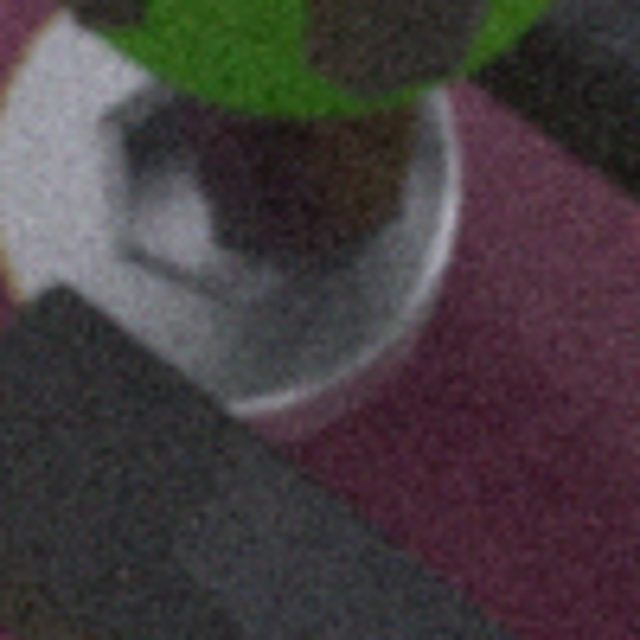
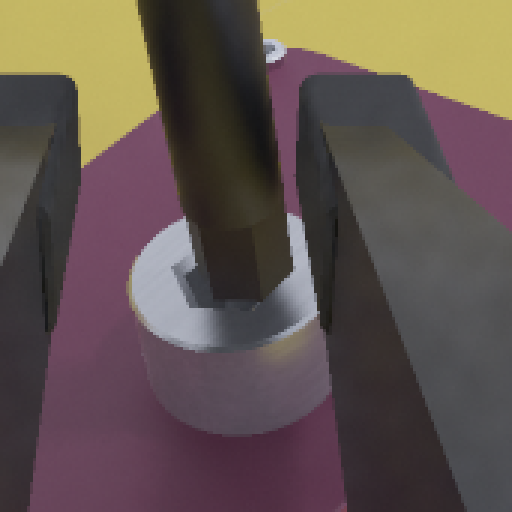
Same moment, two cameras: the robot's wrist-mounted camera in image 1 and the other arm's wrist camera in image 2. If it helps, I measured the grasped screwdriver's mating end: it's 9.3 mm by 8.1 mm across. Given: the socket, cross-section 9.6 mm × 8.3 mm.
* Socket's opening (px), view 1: (222, 172)
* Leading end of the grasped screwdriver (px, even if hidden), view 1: (298, 178)
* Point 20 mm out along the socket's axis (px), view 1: (213, 74)
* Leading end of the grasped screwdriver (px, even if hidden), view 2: (245, 273)
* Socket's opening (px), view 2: (230, 271)
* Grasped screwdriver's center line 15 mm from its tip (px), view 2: (223, 149)
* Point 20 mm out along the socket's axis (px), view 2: (202, 104)
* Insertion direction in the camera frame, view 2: [0.14, 0.77, 0.62]
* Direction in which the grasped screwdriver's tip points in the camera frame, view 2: [0.15, 0.76, 0.63]
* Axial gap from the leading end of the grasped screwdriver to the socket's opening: 2 mm
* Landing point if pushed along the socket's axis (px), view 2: (248, 291)
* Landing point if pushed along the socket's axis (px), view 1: (298, 188)
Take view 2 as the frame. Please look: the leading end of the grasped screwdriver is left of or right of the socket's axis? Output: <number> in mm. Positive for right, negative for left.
+1
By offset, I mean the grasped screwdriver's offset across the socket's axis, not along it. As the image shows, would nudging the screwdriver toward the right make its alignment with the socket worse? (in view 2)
Yes
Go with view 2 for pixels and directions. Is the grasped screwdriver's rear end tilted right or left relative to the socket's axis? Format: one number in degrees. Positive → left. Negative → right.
+1
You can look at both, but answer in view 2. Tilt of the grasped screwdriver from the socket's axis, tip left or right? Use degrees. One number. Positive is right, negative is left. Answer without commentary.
+1
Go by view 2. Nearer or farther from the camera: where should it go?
farther
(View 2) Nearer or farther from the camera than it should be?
nearer
